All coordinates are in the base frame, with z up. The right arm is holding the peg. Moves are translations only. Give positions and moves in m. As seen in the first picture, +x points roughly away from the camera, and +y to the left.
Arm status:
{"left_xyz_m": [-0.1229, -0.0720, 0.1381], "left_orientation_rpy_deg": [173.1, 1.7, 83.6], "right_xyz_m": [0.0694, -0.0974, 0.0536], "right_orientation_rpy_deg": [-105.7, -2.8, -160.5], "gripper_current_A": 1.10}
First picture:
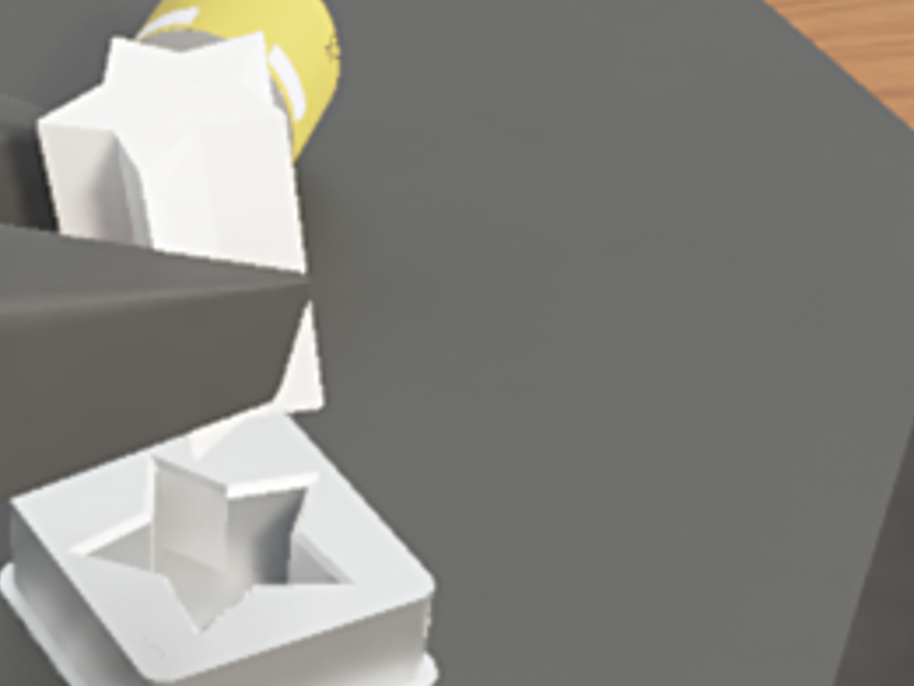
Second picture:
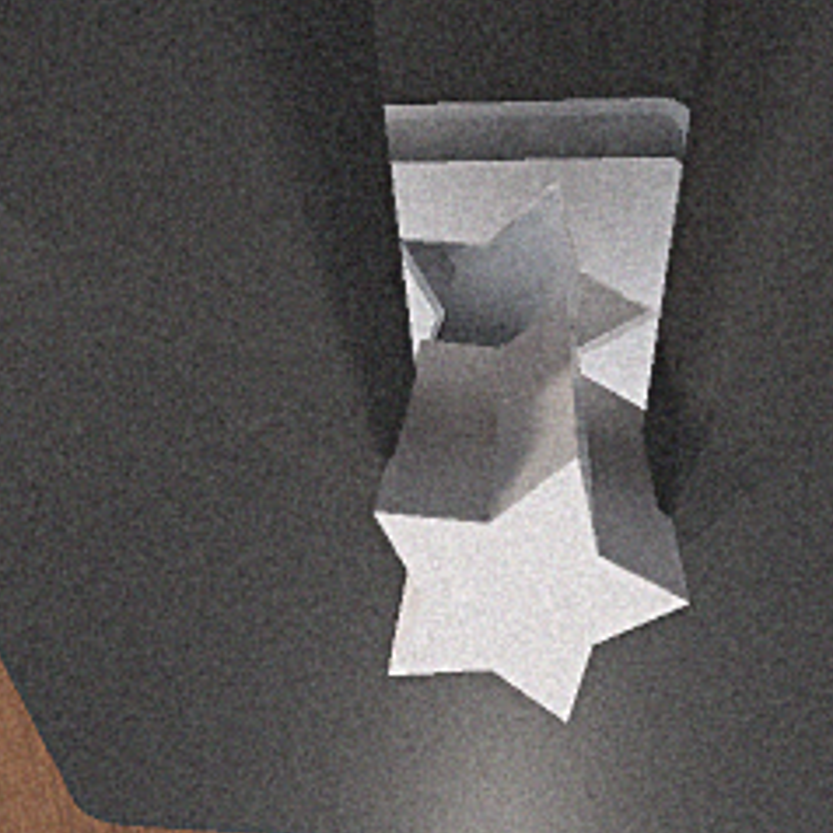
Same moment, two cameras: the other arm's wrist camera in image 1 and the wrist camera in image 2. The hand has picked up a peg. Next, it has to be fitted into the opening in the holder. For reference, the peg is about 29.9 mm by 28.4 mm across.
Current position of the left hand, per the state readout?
[-0.1229, -0.0720, 0.1381]
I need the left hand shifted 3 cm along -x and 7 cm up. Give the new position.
[-0.1529, -0.0720, 0.2081]
